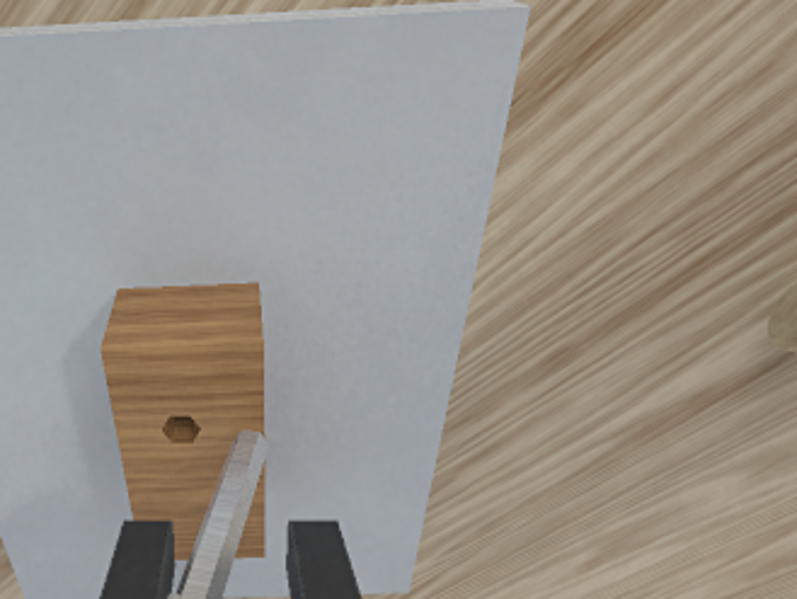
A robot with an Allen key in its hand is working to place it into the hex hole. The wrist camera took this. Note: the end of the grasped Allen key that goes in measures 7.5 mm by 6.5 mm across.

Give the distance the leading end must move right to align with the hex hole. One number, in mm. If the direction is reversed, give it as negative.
-14.6

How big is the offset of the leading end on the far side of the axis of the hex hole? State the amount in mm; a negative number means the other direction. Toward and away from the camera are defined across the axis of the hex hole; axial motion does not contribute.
0.4

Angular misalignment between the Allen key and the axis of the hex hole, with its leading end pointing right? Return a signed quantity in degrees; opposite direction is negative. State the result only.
12.9

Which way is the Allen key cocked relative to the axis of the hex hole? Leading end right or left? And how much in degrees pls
right, 12.9°
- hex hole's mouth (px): (181,429)
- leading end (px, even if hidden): (251,442)
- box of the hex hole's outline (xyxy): [162, 415, 199, 443]
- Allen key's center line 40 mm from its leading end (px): (201,587)
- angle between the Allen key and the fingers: 20.4°
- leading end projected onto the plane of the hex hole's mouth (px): (250,433)
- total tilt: 12.9°
